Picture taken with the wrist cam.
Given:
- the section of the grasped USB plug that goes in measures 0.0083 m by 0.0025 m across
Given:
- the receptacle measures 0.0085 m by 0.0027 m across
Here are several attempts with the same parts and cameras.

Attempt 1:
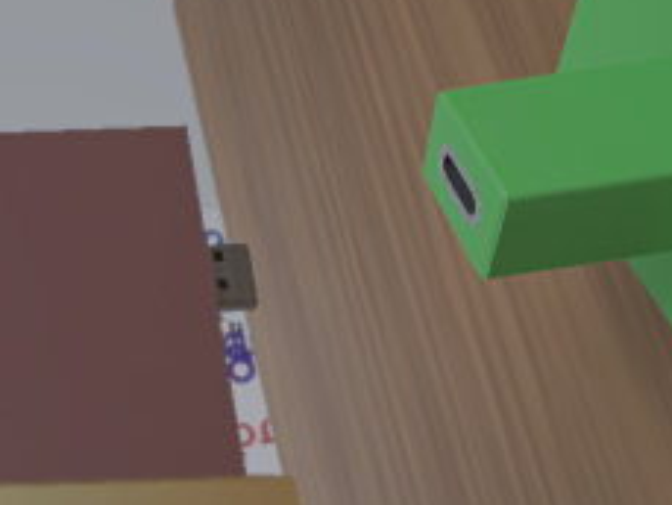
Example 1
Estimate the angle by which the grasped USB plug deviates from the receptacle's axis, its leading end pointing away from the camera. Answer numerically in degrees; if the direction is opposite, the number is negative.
-1

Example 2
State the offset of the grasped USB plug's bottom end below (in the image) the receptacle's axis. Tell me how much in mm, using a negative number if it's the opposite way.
6

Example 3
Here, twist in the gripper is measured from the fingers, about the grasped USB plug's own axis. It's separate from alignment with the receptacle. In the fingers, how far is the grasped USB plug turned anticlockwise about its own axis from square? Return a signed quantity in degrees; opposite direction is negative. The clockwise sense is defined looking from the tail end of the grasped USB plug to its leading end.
-5

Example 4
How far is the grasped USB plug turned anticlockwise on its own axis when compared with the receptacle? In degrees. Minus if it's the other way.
-5
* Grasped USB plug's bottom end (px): (251, 276)

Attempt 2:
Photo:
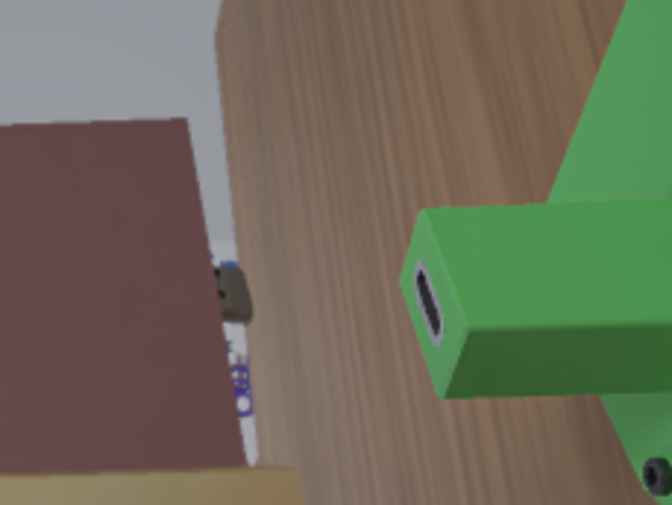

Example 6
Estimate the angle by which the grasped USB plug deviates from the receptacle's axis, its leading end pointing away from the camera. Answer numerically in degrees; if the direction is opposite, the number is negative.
6

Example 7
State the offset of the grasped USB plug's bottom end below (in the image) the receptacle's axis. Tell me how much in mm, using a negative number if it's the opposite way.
-1

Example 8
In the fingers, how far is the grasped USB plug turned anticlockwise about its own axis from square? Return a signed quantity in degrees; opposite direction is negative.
10

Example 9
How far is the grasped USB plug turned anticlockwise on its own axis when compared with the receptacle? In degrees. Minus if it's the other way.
10
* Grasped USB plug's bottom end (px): (246, 296)

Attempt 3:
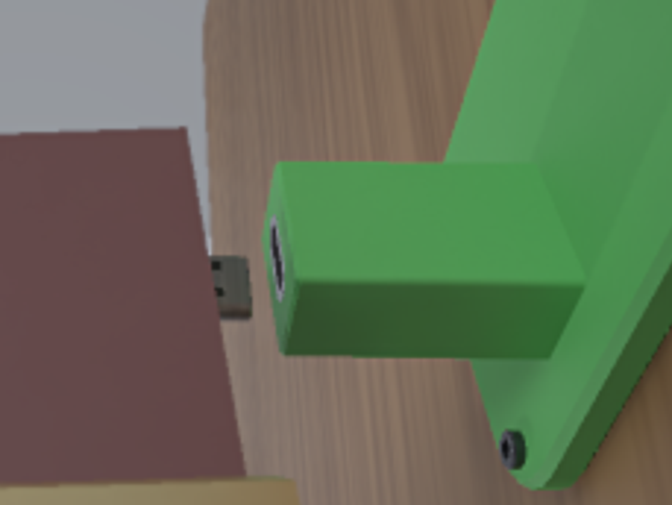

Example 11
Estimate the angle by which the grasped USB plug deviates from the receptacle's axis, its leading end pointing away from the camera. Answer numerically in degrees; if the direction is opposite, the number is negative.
0

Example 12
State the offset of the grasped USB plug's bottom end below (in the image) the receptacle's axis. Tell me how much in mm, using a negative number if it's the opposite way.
3

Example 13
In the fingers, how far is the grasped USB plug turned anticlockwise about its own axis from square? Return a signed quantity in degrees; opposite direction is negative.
-1

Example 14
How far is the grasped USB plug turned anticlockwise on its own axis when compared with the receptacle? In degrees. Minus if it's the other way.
-1
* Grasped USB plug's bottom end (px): (248, 288)

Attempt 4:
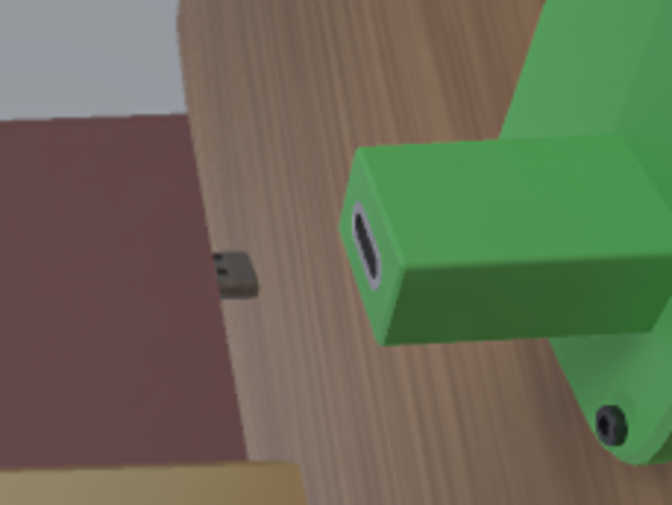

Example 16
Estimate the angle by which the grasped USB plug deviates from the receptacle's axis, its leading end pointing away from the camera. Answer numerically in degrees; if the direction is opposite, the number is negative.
-2

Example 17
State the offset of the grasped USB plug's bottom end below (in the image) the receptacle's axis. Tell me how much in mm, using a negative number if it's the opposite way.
2

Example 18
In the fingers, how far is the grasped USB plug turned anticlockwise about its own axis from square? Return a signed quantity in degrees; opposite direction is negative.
21

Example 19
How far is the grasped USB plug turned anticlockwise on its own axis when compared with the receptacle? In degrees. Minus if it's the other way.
21
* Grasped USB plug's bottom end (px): (252, 273)

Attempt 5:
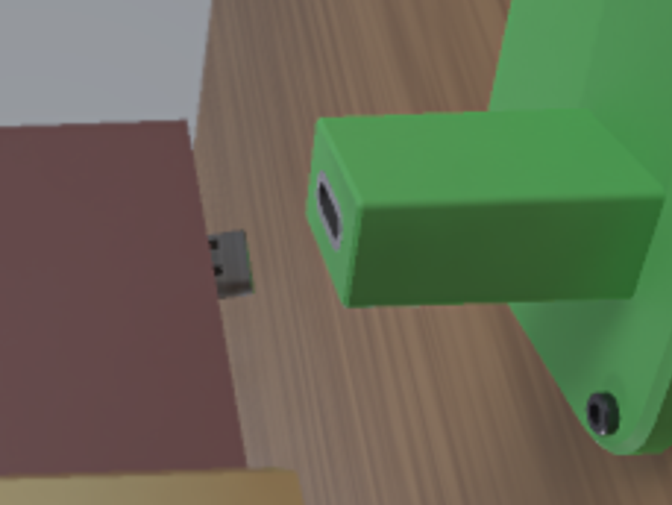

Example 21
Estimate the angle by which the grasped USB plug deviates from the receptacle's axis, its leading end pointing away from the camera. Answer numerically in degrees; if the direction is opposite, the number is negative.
-10

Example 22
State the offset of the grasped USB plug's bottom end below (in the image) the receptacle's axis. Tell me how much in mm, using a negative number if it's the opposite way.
5

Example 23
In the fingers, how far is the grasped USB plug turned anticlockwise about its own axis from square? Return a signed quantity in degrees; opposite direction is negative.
0

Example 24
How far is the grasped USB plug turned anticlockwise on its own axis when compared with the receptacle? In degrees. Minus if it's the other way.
-12
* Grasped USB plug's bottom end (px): (250, 261)

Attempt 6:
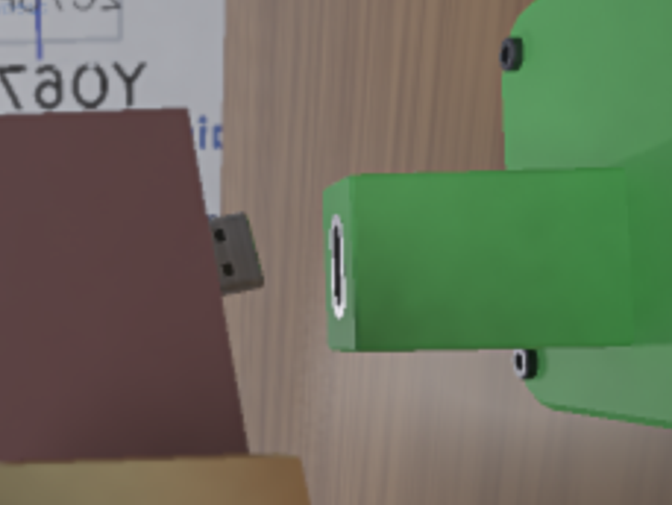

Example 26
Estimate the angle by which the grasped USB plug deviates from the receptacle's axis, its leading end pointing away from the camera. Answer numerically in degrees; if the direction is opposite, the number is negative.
0

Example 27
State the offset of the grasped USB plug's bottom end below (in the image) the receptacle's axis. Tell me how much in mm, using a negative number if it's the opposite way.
-2

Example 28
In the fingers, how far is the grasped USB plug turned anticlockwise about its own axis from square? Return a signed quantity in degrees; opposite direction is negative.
-29

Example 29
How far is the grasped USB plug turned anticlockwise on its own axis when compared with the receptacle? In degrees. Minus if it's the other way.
12
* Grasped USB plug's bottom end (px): (254, 249)

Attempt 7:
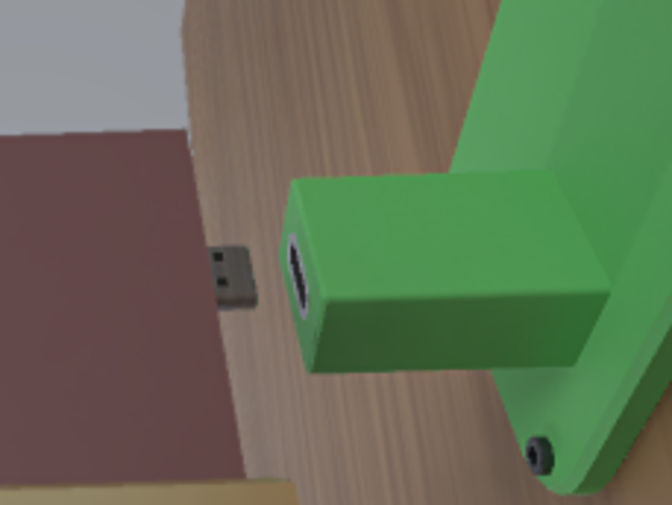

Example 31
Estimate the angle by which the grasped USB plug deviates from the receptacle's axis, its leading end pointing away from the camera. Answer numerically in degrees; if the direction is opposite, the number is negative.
0

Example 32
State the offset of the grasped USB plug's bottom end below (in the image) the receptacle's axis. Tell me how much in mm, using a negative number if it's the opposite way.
0

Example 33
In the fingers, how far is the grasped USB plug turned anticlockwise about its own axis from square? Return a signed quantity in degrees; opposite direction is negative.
0

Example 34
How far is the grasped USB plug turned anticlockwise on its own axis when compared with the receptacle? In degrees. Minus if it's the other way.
0
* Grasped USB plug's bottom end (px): (251, 276)

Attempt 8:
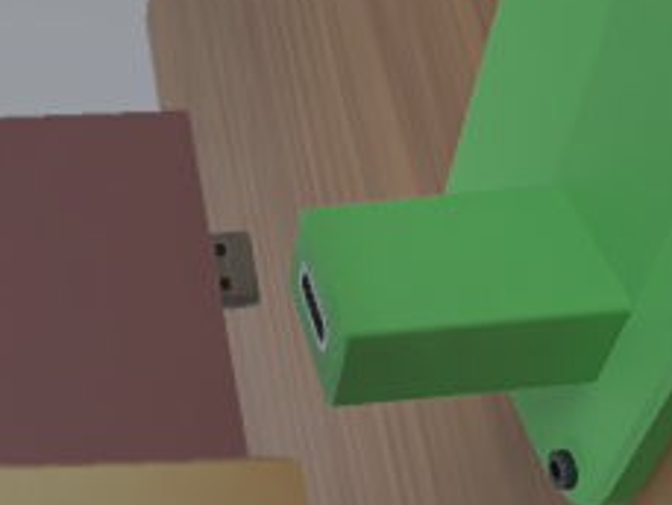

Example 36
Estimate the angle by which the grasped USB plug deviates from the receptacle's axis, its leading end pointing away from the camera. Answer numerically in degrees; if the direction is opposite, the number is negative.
0

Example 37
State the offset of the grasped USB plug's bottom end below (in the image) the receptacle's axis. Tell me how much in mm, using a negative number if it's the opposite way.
-4

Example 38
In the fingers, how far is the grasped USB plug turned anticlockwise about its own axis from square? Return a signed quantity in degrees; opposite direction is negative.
-25

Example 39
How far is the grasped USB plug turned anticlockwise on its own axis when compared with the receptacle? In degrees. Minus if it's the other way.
-24
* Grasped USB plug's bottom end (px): (253, 268)
